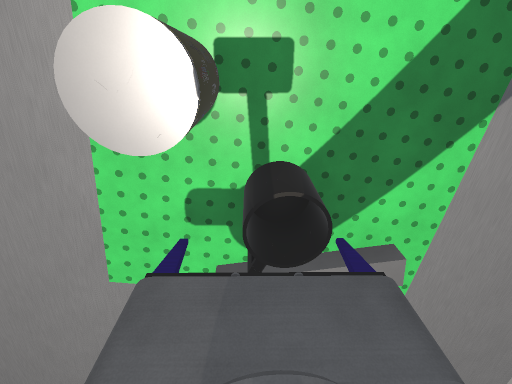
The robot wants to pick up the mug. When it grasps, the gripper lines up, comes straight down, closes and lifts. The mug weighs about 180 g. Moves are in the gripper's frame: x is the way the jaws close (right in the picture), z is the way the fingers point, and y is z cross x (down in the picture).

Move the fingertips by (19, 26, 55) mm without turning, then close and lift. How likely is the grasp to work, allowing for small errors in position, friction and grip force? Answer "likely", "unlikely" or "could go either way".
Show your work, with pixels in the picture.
Open fingertips: (223, 228) and (334, 228)
Their height above the table: 47 mm
Way in: clear.
The fingers overlap it by 28 mm from their tips.
Width at the pads: 71 mm
Once gripped, the pads press on it about 20° from head-on.
Weight: about 180 g
Center of mass: (278, 212), 9 mm horizontally from the middle of where it's gripped
The pads can hold that.
Answer: likely

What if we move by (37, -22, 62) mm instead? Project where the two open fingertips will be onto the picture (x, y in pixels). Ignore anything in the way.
(241, 179) and (358, 180)

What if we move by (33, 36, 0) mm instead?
(235, 278) and (371, 277)
